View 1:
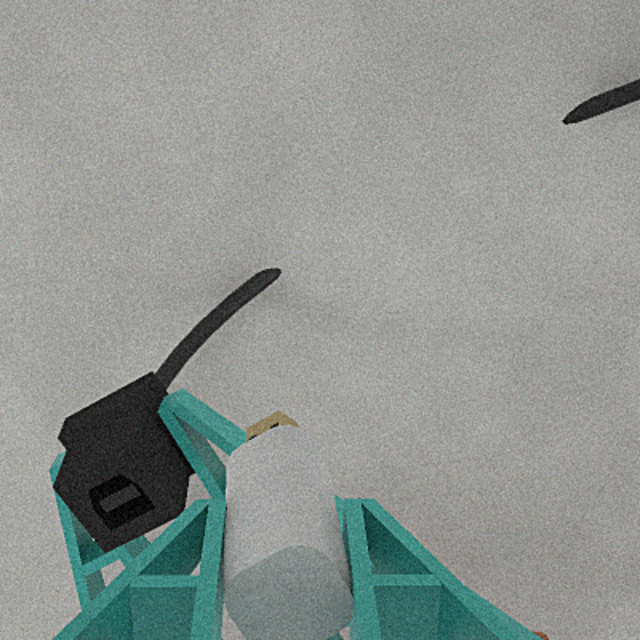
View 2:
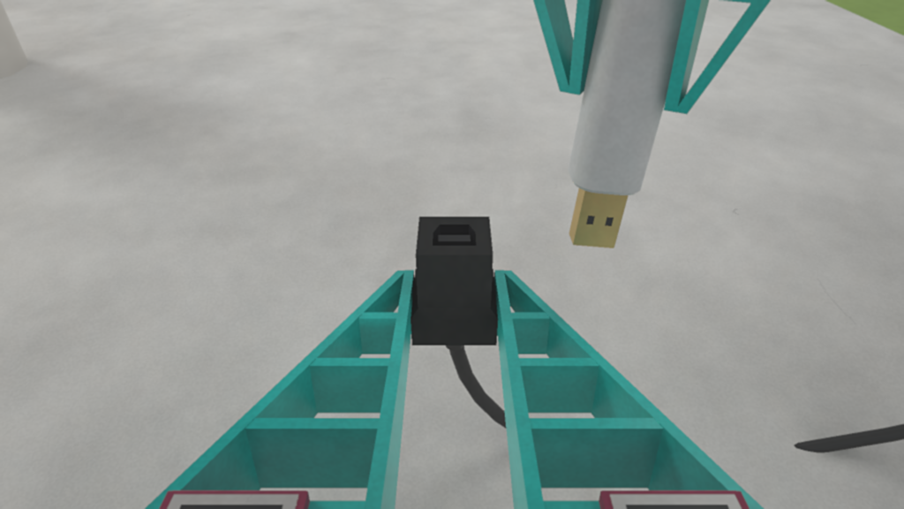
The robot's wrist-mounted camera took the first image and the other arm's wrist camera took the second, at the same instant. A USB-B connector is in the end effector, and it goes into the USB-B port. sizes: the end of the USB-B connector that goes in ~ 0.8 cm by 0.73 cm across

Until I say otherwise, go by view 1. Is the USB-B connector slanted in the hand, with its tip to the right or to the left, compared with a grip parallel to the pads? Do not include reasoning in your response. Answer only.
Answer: Left
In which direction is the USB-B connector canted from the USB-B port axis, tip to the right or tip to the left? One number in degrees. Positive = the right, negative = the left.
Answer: -1
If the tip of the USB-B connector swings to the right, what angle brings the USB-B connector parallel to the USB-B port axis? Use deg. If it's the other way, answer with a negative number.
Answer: 1
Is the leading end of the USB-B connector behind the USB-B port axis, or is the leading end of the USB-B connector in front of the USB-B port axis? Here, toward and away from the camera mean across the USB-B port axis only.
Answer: In front
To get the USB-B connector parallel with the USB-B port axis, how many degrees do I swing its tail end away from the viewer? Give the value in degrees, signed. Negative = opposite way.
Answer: 7
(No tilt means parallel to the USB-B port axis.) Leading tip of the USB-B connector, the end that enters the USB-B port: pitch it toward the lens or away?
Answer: Toward the lens
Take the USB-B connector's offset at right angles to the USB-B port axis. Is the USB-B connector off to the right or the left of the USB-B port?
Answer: It's off to the right.
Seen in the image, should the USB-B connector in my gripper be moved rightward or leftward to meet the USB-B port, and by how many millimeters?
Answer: Leftward, 22 mm
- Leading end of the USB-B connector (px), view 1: [275, 438]
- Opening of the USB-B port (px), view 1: [118, 501]
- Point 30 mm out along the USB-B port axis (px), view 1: [86, 624]
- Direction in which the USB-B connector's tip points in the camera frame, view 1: [-0.05, -0.38, 0.93]
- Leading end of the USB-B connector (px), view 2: [589, 238]
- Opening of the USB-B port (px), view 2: [454, 234]
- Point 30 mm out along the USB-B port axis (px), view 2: [454, 86]
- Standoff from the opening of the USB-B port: 0.001 m
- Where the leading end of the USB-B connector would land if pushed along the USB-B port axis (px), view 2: [588, 241]
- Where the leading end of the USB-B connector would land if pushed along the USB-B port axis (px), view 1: [275, 436]
